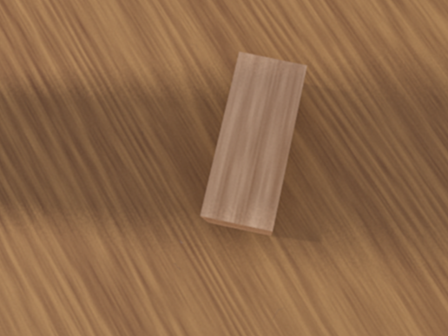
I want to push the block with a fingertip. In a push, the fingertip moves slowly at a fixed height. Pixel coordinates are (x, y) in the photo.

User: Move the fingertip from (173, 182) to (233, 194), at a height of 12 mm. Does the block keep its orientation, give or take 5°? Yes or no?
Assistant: No
